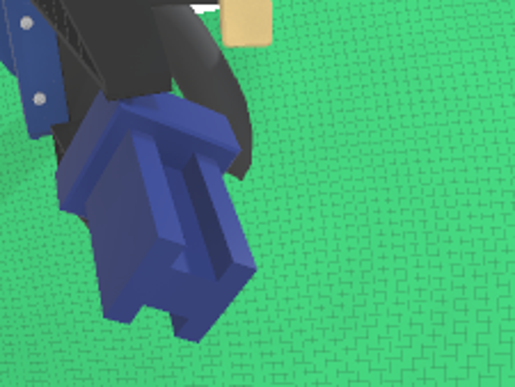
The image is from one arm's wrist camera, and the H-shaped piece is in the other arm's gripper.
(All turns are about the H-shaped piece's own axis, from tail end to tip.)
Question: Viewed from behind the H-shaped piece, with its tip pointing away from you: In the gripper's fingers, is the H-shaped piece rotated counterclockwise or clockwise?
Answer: Counterclockwise

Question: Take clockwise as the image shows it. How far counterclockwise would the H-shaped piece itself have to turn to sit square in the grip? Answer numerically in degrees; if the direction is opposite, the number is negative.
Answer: 32

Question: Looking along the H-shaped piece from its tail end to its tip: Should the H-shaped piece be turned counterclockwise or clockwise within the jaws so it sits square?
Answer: Clockwise

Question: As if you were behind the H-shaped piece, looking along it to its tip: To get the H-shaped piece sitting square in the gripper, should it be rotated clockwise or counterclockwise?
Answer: Clockwise
